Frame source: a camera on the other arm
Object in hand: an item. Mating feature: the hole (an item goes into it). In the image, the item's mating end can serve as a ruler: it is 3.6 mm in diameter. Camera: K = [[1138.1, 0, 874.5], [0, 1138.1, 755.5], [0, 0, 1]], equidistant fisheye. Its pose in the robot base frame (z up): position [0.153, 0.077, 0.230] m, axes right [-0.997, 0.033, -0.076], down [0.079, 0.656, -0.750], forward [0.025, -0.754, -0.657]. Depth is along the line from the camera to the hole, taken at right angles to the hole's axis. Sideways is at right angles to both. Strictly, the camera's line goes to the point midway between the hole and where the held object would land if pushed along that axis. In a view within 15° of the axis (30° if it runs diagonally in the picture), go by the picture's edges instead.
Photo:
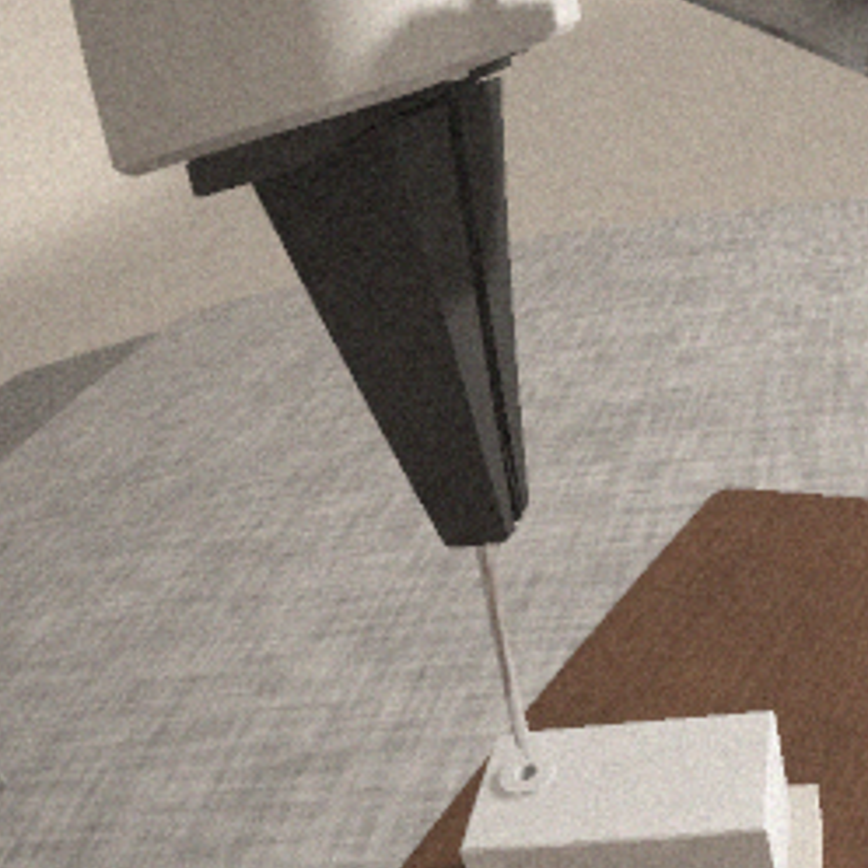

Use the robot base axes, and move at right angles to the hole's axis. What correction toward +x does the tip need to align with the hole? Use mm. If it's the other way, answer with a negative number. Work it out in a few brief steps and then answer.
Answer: Move to the right ≈ -1.1 mm, along [-0.91, -0.41, 0.00]
Move further from the camera ≈ -0.8 mm, along [0.41, -0.91, 0.00]
x: -1.1 × -0.91 + -0.8 × 0.41 = 0.7 mm
=> 0.7

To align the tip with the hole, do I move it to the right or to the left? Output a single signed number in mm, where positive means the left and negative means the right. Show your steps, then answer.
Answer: Tip at (526,759), hole at (526,772)
Gap along the axis ≈ 2.8 mm
Pushed straight in, it lands at (529,768)
Its miss has a component of 4.6 px to the right
Scale that way ≈ 4.15 px/mm
Offset = 4.6 / 4.15 = 1.1 mm
=> 1.1

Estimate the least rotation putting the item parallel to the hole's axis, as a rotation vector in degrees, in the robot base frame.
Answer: [-2, 5, 0]

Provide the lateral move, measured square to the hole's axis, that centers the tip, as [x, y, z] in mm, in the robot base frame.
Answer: [0.7, 1.2, 0.0]

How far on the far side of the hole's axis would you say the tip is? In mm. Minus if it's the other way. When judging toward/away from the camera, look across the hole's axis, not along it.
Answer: 0.8

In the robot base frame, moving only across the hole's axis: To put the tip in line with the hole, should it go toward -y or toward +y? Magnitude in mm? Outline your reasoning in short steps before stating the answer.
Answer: Move to the right ≈ -1.1 mm, along [-0.91, -0.41, 0.00]
Move further from the camera ≈ -0.8 mm, along [0.41, -0.91, 0.00]
y: -1.1 × -0.41 + -0.8 × -0.91 = 1.2 mm
=> +y, 1.2 mm

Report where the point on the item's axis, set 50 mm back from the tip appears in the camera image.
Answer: (488,576)

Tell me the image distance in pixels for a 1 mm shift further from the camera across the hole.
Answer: 2.6

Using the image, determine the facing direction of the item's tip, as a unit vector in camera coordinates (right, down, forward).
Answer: [-0.01, 0.78, 0.63]

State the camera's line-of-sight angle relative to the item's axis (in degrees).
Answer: 53°

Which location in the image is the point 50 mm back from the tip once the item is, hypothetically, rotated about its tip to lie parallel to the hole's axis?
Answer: (466,582)

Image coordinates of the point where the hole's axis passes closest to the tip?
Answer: (522,763)
